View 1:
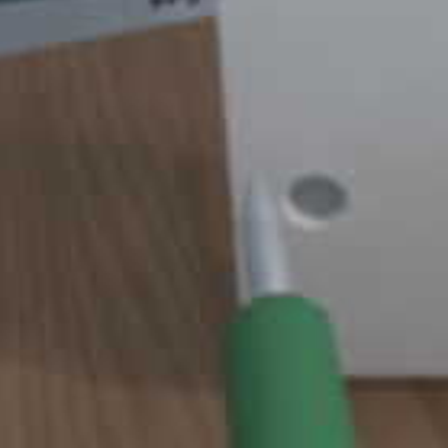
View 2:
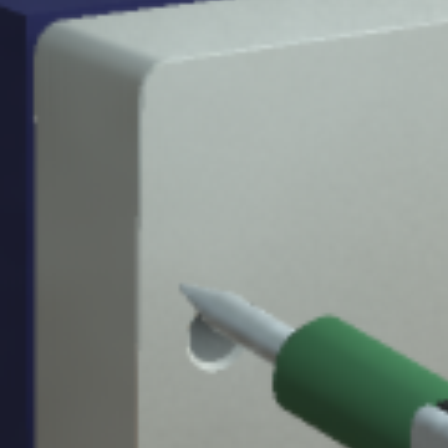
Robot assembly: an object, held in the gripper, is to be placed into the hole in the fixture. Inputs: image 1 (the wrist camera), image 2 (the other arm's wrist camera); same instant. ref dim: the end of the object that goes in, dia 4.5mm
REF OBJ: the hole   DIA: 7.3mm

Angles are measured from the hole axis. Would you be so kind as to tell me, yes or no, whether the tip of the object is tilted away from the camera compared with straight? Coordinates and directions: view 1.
No

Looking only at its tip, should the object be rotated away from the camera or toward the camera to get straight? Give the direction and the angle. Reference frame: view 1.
Away from the camera, 10°

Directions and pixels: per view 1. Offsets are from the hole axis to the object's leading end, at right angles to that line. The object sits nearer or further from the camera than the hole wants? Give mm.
Nearer, 6.9 mm.

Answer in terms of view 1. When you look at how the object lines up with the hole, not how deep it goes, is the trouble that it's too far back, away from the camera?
No

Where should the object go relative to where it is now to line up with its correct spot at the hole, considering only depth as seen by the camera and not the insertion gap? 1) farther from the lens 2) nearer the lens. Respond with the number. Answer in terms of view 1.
1

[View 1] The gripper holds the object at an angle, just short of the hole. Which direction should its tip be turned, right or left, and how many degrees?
Right, 13 degrees

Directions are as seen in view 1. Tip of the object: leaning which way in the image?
Left

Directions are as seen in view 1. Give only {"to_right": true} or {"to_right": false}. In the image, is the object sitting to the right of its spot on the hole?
{"to_right": false}

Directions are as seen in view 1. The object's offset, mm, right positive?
-8.3 mm

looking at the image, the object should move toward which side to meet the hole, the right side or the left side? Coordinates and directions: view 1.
the right side
